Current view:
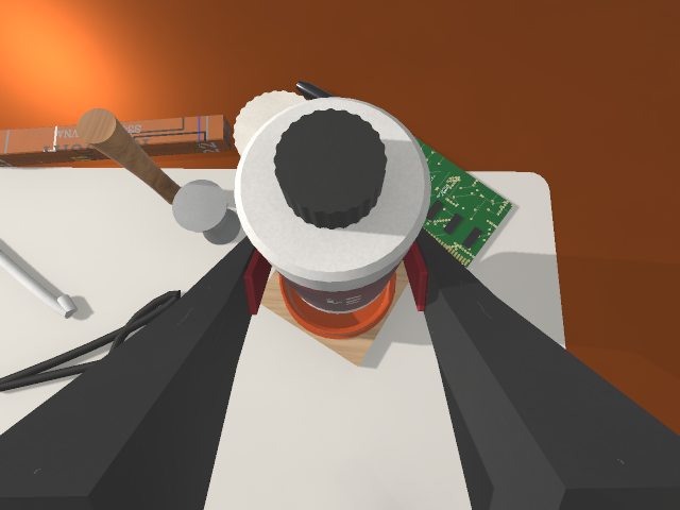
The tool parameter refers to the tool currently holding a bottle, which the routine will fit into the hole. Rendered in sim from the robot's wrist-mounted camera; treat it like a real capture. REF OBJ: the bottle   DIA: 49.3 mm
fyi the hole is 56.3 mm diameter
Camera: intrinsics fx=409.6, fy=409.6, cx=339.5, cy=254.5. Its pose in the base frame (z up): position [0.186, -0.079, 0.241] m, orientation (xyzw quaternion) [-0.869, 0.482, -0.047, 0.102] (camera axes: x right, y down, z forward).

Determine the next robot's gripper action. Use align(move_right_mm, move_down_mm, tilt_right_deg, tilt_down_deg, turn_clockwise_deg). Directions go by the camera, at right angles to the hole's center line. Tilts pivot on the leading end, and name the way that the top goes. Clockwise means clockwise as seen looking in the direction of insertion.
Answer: align(-1.4, 1.9, 0, 0, 0)
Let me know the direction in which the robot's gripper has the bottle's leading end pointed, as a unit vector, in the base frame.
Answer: [0.00, 0.00, -1.00]
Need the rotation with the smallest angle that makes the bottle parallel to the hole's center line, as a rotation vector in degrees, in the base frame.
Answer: [0, 0, 0]
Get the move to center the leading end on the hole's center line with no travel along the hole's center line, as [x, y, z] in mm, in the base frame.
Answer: [-2.4, 0.1, 0.0]
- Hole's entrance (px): (337, 274)
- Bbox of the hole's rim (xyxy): [284, 224, 390, 328]
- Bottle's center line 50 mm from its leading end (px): (336, 232)
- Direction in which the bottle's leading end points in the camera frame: [0.02, 0.22, 0.97]
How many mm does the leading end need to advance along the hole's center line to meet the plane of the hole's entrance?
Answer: Unclear from nearly end-on: probably 10 to 33 mm. A side view would help.
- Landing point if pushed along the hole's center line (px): (340, 271)
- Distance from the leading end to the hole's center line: 2 mm
